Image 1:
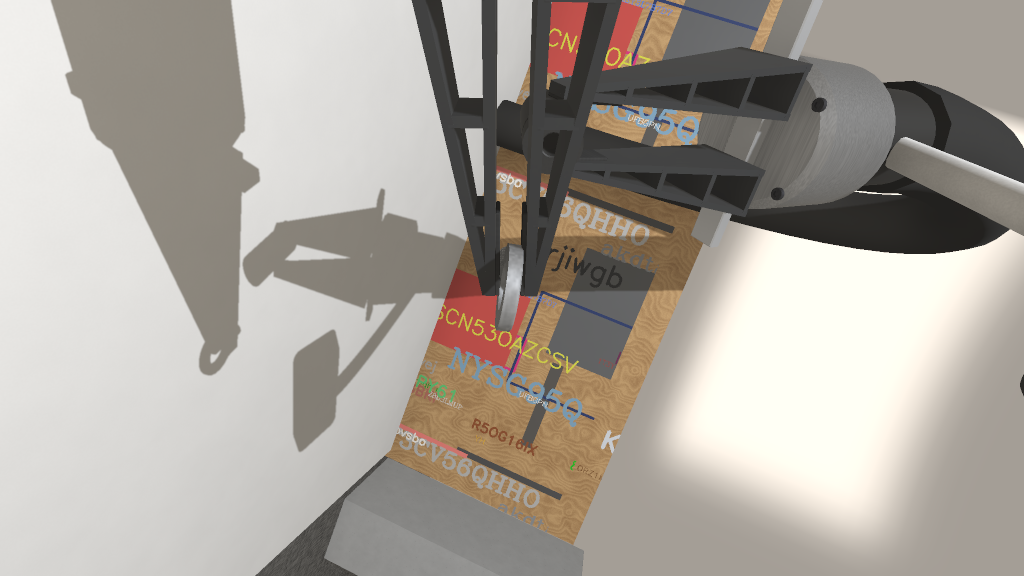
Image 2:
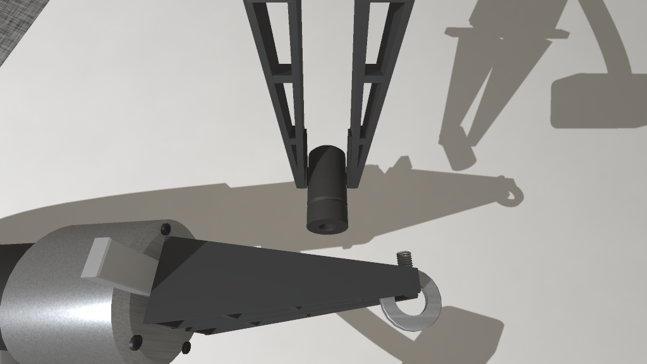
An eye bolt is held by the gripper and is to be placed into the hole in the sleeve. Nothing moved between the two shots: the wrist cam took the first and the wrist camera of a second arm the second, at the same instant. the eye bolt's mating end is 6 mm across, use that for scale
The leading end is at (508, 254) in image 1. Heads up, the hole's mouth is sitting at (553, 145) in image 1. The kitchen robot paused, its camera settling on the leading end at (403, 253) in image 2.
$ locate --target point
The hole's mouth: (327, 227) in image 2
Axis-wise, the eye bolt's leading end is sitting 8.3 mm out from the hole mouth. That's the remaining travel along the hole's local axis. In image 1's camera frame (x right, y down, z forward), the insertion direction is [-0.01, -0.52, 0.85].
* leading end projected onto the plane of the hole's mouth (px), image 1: (508, 241)
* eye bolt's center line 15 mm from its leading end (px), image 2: (409, 291)
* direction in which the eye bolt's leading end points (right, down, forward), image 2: [-0.01, -0.86, 0.51]
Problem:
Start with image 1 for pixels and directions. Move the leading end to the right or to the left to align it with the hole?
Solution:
right
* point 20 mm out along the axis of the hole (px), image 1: (559, 168)
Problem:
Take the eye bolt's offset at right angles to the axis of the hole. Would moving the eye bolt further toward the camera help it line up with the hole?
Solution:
Yes
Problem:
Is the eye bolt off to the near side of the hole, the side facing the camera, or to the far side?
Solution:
far
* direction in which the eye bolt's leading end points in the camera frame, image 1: [-0.01, -0.53, 0.85]
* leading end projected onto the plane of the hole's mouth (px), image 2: (401, 233)
